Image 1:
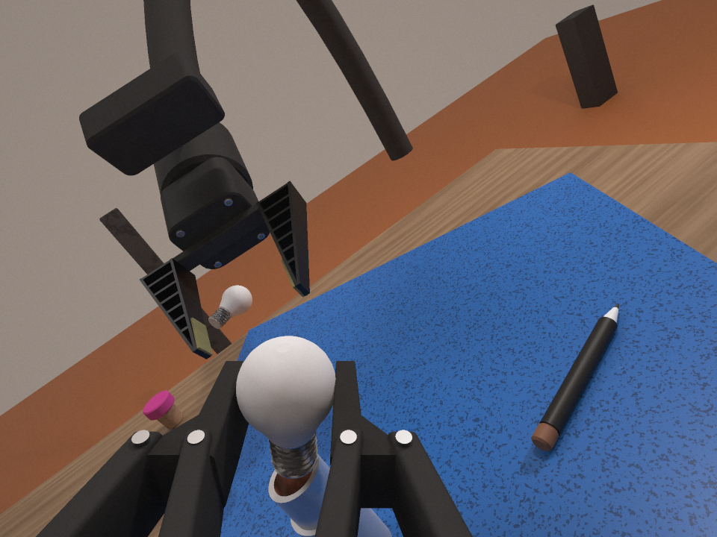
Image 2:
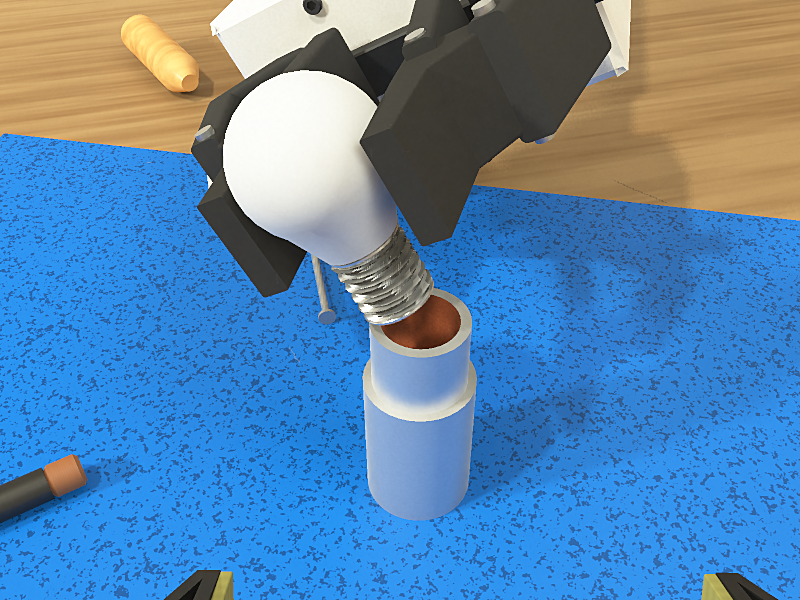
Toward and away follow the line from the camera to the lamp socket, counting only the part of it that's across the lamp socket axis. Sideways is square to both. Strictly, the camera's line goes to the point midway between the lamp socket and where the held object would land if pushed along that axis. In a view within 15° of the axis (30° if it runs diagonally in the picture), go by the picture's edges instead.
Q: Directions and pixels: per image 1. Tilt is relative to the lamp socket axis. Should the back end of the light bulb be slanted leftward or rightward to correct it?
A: It should be slanted leftward.

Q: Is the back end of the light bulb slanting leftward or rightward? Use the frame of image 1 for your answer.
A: It slants rightward.

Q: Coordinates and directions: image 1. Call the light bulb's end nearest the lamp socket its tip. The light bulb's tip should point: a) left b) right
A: b

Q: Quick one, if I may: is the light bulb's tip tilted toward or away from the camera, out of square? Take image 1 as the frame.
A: Away

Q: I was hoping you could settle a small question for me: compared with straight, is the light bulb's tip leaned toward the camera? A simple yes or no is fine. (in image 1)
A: No

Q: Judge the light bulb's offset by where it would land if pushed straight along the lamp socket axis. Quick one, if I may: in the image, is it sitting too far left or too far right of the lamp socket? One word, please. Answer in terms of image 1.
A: right

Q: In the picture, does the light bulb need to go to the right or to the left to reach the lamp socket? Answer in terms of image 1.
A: It needs to go to the left.
